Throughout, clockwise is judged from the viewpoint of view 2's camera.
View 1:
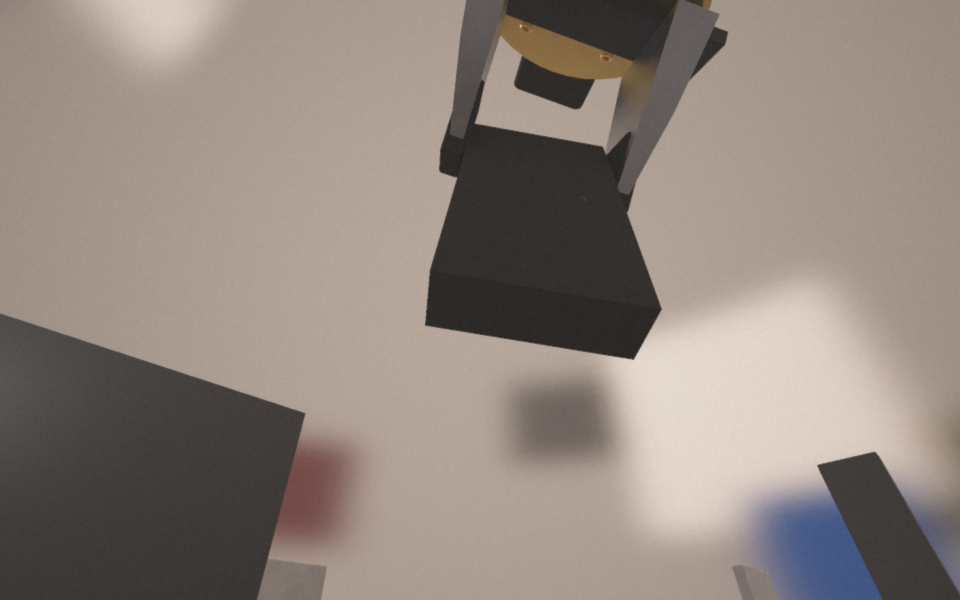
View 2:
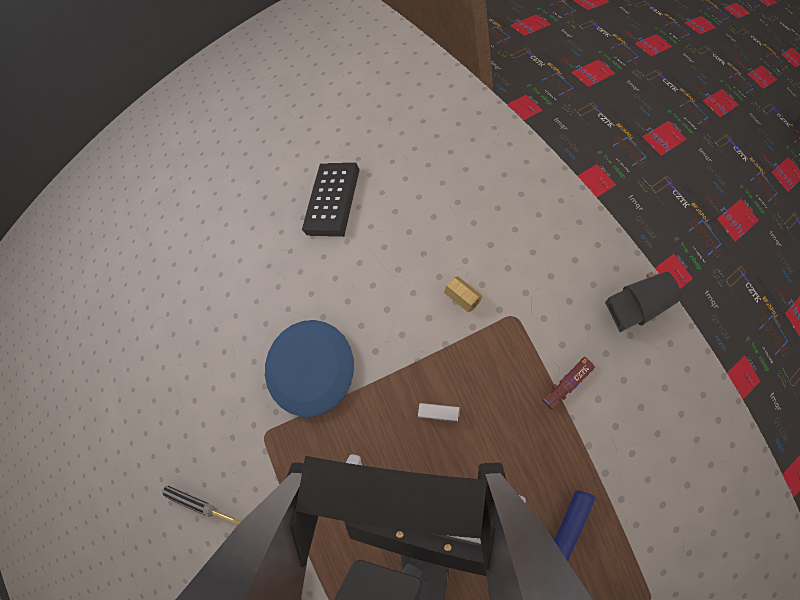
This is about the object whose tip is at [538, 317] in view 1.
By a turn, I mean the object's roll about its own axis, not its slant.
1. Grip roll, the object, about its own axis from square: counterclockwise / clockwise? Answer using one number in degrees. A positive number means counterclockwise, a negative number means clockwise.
-7.8
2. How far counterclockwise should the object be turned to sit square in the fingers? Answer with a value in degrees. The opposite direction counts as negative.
+7.8
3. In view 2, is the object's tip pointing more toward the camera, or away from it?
away
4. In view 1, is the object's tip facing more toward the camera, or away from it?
toward
